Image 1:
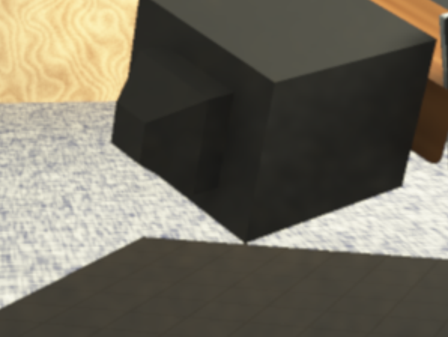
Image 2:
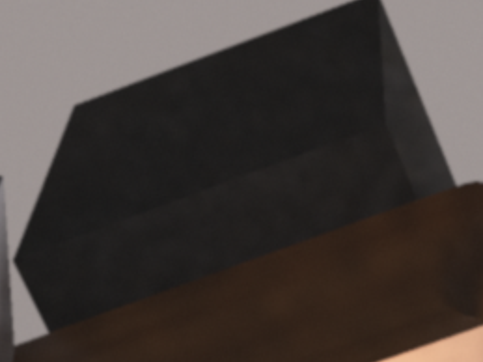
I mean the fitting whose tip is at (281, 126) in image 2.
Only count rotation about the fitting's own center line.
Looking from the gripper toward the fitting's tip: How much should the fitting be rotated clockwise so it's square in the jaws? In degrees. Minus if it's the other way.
22

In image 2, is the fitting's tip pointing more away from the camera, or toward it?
Away
